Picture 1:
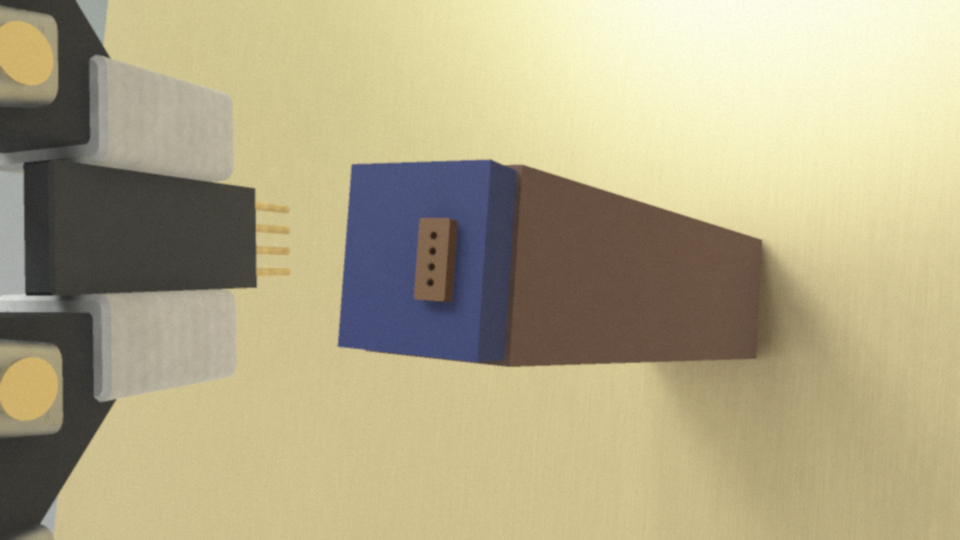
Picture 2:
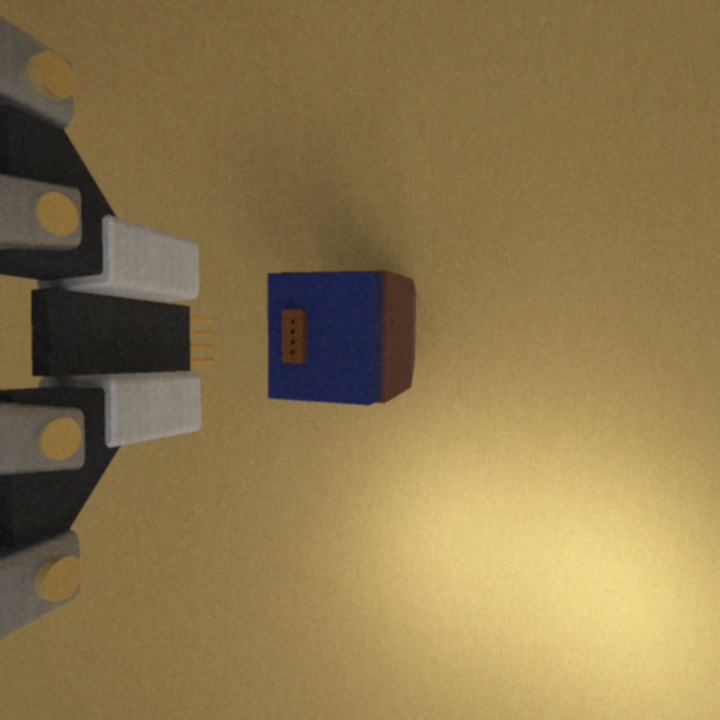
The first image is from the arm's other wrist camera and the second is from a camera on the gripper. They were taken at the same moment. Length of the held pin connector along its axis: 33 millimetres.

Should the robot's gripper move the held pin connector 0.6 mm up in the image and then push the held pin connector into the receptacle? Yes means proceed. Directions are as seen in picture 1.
No. Swing the held pin connector's rear end 4° up in the image and 5° away from the camera, pivoting on its leading end. Roll it 3° clockwise, as seen from its rear end. Then make that move, and slide it straight in.
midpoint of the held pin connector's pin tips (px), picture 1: [287, 240]
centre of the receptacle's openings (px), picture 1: [431, 259]
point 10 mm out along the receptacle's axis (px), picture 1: [396, 253]
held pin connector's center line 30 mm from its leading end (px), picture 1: [69, 229]
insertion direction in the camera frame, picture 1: [0.47, 0.07, 0.88]
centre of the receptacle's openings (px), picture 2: [292, 336]
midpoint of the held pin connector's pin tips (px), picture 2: [212, 340]
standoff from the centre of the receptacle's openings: 33.7 mm
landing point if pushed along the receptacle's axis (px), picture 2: [292, 334]
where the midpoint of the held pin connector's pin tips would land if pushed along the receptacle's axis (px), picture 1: [431, 262]
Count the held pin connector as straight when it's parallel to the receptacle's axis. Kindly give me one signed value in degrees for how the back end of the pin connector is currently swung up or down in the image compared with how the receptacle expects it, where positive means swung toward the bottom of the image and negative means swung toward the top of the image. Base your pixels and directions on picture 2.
-5°
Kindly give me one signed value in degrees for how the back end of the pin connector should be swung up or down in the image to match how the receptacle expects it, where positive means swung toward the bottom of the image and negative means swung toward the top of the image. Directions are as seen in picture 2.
+5°
